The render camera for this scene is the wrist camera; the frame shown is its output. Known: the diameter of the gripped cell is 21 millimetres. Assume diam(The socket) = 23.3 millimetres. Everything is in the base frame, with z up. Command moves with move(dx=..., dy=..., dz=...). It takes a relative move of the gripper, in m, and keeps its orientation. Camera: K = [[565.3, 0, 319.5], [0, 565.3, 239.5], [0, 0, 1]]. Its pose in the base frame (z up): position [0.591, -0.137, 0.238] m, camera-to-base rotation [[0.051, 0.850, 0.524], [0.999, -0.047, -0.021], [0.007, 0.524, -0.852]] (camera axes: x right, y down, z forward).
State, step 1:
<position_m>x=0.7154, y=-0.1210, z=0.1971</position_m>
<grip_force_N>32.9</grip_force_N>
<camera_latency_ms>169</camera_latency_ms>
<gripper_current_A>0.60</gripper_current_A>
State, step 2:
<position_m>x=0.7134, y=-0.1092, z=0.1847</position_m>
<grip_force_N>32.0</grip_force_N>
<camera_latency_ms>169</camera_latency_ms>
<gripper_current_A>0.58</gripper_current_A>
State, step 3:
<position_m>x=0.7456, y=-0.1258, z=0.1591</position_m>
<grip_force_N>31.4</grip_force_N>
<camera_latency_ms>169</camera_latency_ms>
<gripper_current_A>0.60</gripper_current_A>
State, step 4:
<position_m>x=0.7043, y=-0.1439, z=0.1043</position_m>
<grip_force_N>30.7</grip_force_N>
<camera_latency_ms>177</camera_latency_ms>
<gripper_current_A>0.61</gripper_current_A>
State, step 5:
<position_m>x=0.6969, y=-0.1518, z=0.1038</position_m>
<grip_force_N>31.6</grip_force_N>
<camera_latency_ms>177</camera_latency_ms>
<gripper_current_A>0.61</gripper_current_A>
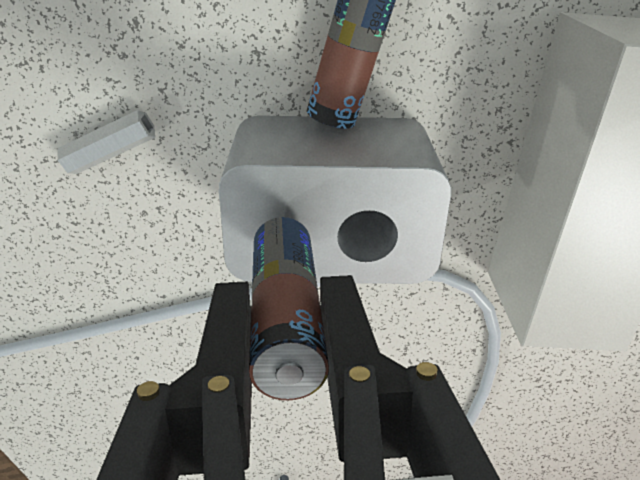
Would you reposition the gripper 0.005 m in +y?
move(dx=0.0000, dy=0.0050, dz=0.0000)
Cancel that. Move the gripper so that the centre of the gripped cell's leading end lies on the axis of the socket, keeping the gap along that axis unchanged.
move(dx=0.0042, dy=0.0320, dz=0.0000)
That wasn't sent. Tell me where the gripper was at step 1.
x=0.7154, y=-0.1210, z=0.1971
